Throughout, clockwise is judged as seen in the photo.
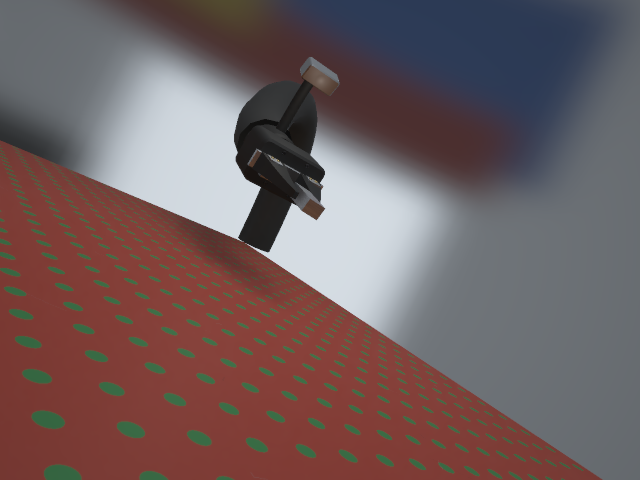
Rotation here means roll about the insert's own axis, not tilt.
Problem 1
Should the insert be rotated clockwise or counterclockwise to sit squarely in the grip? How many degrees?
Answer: counterclockwise, 5°
